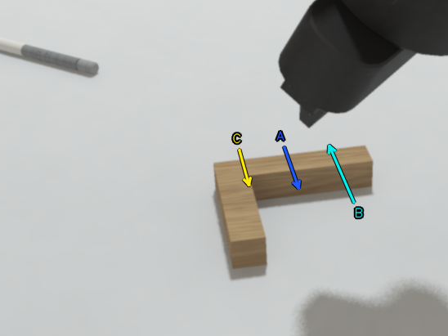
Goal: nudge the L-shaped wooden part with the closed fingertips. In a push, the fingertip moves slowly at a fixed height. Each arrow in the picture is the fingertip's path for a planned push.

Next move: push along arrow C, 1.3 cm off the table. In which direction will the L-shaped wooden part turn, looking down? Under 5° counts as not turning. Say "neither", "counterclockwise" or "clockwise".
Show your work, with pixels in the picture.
The push goes from (239, 149) to (248, 185).
In the picture, it goes mostly down.
The center of mass is at (273, 192). Projected to the push's height, it's at (273, 185).
The push's line passes left of the center of mass.
Pushing down, left of the center of mass, turns it counterclockwise.
Answer: counterclockwise
